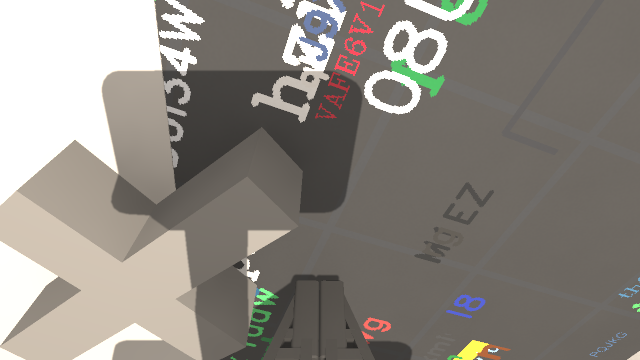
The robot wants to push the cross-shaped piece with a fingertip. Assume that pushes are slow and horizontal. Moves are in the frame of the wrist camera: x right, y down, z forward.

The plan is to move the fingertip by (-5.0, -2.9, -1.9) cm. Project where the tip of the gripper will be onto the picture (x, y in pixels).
(149, 205)

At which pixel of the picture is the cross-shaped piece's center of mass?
(145, 262)

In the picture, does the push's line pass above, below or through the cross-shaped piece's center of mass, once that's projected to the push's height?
Above it

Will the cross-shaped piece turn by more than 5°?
Yes.
